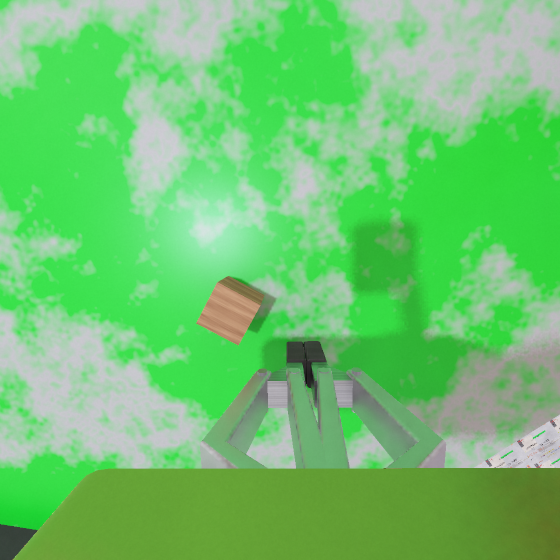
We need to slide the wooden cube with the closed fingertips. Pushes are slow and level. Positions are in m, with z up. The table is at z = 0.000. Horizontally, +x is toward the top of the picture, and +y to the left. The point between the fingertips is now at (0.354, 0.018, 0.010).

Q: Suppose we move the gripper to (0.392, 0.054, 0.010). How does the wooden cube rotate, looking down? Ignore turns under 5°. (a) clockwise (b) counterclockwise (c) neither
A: b

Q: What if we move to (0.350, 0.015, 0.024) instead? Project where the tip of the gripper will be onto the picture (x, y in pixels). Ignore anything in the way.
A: (310, 372)
